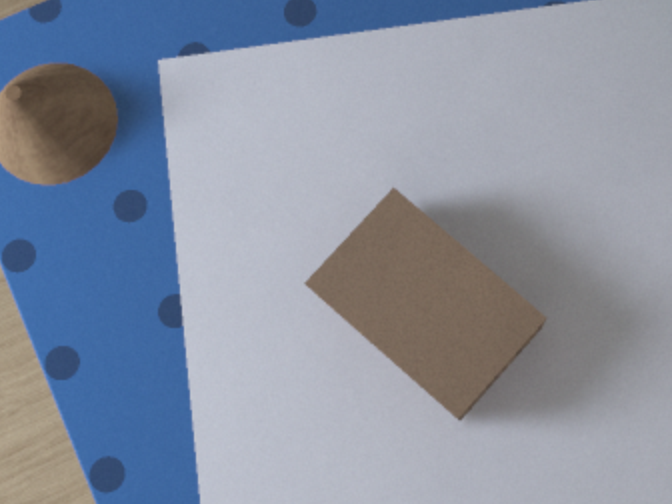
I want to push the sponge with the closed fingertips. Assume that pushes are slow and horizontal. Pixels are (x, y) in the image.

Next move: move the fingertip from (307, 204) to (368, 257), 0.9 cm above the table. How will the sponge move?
It slides along with almost no turn.
